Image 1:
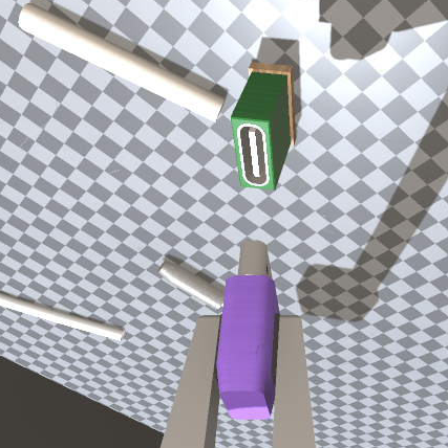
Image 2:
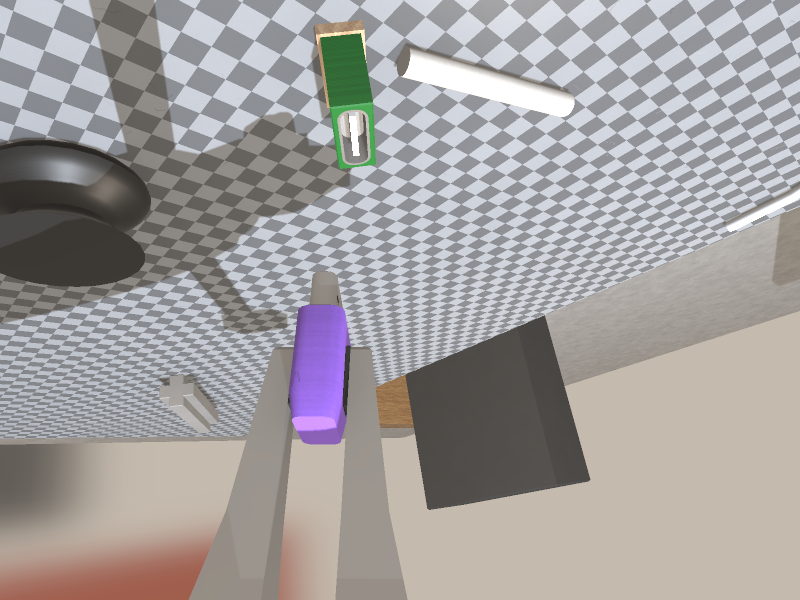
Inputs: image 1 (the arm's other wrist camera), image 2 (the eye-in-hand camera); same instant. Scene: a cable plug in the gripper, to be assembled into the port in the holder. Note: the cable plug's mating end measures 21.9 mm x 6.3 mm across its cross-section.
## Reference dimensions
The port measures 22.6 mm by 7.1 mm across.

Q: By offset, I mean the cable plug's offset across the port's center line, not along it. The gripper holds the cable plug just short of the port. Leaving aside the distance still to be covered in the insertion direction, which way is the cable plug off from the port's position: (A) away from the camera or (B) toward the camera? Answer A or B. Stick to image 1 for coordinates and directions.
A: B
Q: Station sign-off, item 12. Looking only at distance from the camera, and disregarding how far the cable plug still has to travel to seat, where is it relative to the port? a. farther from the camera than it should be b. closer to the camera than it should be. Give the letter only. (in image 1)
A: b
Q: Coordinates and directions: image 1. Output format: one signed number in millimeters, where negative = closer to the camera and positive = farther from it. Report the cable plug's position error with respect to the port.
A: -7.6
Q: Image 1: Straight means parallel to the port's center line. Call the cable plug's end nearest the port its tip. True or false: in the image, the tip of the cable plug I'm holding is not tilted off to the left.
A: False
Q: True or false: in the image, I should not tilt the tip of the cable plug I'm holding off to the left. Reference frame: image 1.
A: True
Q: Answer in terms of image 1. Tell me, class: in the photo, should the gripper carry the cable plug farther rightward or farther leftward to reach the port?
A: It should carry it farther leftward.
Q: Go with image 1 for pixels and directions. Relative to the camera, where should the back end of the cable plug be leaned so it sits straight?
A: Toward the camera
